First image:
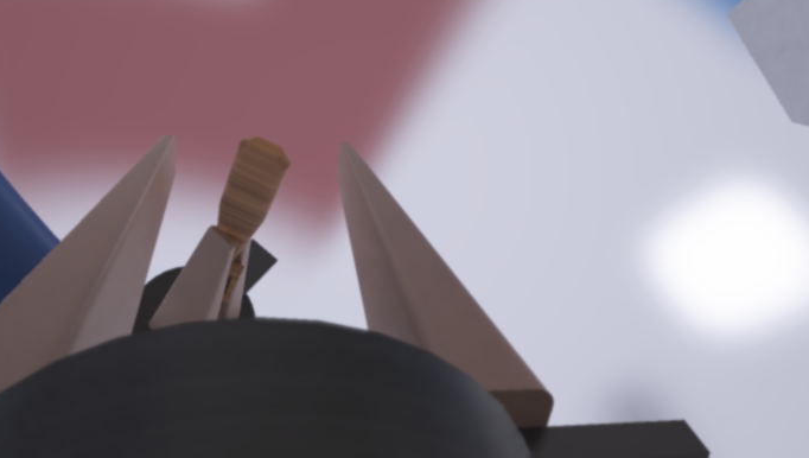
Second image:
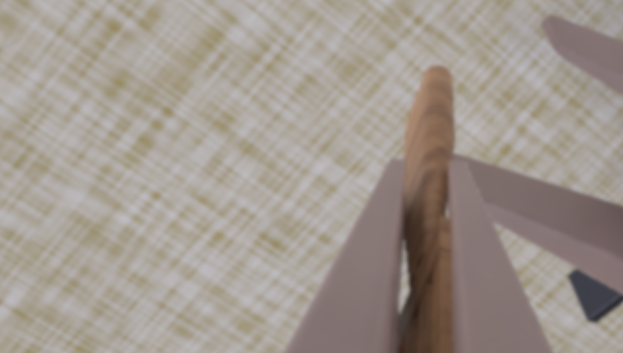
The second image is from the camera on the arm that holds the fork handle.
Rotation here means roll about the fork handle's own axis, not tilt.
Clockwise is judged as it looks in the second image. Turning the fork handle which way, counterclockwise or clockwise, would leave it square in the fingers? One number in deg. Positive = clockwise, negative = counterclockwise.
-18
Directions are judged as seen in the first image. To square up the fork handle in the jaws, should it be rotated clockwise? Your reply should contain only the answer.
yes
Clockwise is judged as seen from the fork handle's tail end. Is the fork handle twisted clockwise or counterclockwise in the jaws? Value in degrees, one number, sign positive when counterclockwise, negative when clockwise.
-18
